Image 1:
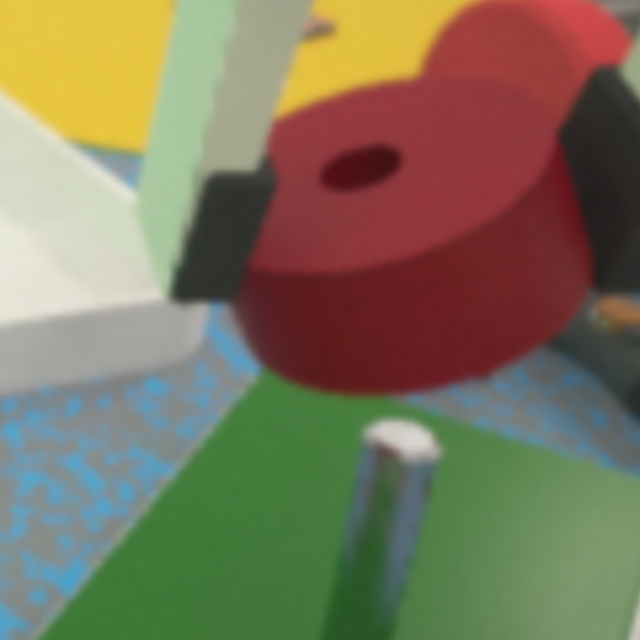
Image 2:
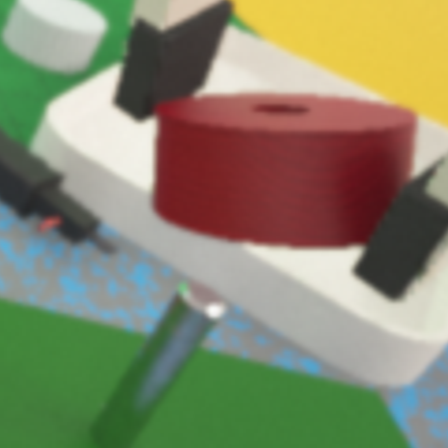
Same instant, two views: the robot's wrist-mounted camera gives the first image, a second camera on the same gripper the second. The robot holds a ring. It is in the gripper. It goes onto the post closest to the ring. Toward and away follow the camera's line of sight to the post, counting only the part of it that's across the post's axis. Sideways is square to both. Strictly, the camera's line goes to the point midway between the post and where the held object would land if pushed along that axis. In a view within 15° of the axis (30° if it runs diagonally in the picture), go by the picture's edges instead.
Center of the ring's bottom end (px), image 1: (404, 290)
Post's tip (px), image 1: (403, 435)
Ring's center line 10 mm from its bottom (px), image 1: (378, 217)
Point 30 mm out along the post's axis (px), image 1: (462, 186)
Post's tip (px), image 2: (204, 294)
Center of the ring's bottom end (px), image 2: (272, 215)
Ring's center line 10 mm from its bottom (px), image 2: (276, 151)
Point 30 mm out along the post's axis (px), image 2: (305, 140)
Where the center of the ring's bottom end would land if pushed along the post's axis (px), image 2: (225, 285)
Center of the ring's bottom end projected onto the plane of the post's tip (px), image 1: (379, 404)

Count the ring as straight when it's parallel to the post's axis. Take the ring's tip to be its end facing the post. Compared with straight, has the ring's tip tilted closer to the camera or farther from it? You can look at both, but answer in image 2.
Closer to the camera.

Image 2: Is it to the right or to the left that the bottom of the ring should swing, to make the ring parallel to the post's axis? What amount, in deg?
26° left

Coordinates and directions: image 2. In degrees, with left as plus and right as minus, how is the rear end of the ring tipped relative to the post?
+26°

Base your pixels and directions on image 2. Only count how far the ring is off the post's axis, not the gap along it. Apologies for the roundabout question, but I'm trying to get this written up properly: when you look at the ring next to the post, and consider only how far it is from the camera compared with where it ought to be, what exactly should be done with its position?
Move it closer to the camera

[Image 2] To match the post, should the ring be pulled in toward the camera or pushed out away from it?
Pulled in

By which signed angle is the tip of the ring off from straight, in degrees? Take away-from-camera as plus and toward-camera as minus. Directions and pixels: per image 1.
+15°

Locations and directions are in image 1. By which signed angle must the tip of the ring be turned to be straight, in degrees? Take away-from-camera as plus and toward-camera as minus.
-15°
